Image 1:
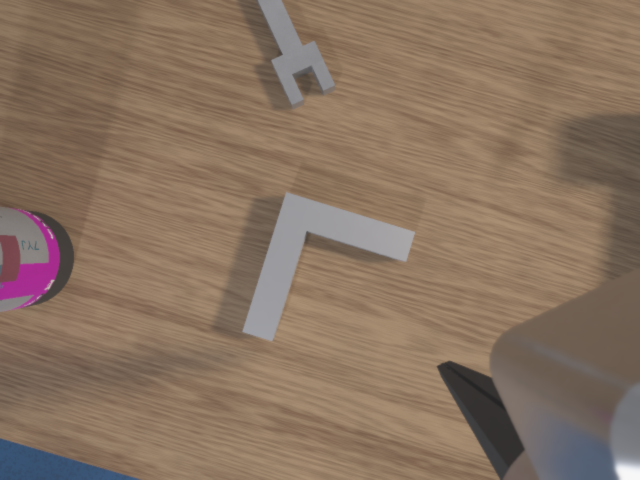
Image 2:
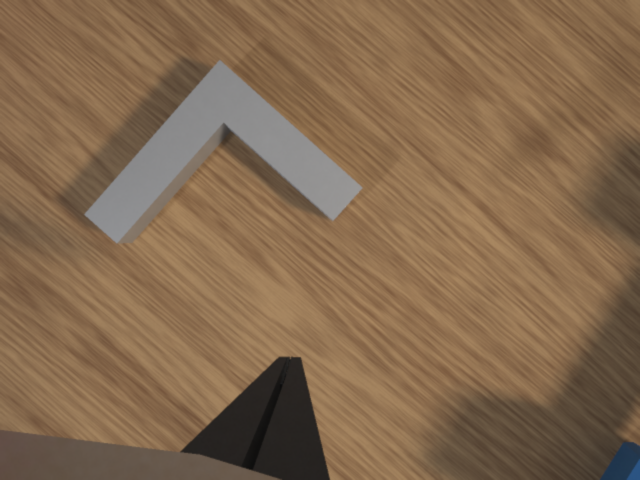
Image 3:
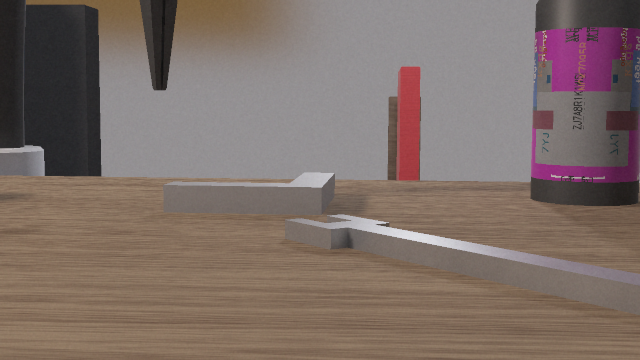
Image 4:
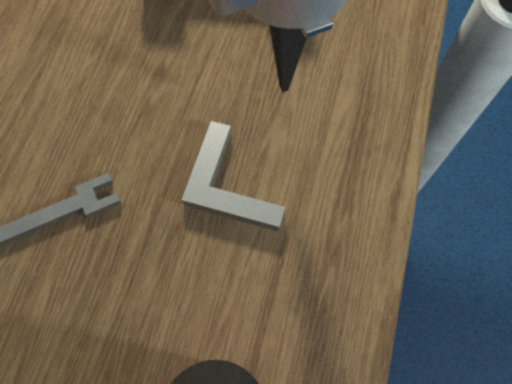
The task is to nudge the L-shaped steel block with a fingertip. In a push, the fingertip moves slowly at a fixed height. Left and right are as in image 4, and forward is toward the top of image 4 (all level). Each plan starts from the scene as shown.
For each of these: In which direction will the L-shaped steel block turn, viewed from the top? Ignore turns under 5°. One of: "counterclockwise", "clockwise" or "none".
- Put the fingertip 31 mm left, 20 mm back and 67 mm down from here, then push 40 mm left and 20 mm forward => counterclockwise
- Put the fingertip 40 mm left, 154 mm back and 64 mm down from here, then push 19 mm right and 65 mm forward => counterclockwise
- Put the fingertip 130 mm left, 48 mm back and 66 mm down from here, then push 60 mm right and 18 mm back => none
